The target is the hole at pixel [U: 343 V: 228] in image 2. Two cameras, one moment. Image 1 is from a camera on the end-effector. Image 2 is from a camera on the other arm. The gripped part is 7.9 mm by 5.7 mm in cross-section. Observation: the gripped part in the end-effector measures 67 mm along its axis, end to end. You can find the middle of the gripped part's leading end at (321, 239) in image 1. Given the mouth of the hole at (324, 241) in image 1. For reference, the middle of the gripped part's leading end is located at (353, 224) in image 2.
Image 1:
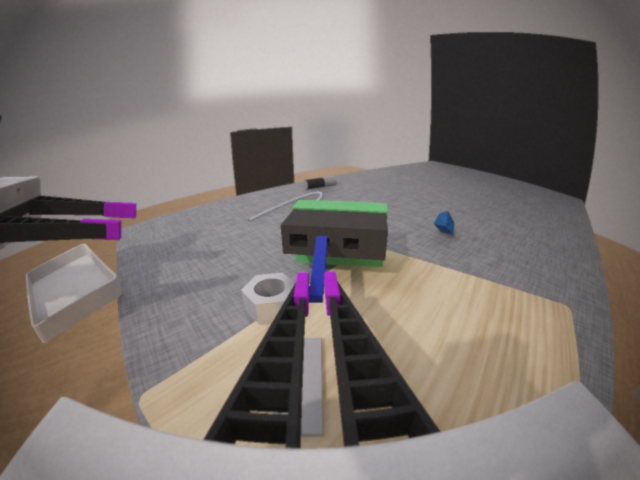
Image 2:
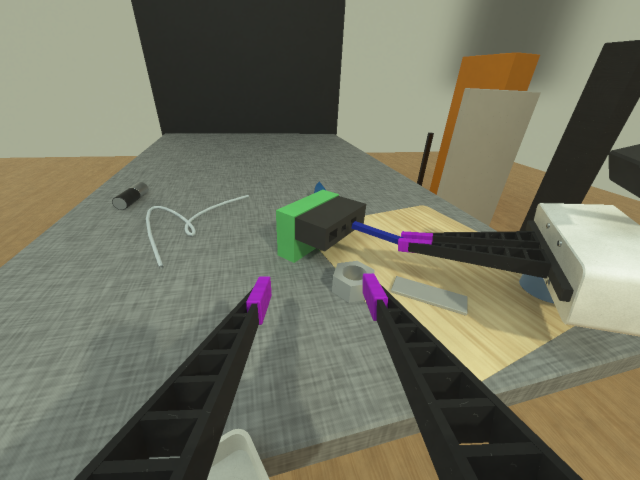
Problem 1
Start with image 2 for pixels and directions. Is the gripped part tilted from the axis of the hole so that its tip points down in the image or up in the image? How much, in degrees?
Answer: 0°
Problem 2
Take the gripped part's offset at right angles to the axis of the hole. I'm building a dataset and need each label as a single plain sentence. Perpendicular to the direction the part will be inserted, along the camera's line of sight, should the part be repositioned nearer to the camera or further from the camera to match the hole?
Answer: It should be repositioned further from the camera.
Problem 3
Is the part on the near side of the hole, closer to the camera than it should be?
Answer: Yes
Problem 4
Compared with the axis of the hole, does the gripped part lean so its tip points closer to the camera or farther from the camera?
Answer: closer
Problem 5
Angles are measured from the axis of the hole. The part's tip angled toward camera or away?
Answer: toward
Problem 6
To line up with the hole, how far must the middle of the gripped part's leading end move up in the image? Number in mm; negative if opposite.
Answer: -7
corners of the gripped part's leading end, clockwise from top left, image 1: (316, 235), (326, 235), (327, 242), (316, 242)
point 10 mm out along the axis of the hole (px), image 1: (321, 247)
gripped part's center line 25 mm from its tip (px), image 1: (320, 257)
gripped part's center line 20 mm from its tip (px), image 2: (370, 230)
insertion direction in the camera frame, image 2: [-0.81, -0.32, 0.48]
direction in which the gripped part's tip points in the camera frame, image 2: [-0.87, -0.34, 0.35]
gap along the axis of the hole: 11 mm
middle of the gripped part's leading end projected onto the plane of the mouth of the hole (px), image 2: (344, 221)
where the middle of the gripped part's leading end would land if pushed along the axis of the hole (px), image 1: (324, 233)
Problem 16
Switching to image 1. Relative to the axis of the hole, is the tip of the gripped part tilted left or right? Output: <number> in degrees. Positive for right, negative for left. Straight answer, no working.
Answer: -8
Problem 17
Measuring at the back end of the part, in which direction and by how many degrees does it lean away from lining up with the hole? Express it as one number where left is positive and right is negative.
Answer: -8°
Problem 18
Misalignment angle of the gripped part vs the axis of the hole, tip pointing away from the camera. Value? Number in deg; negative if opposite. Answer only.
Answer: -1
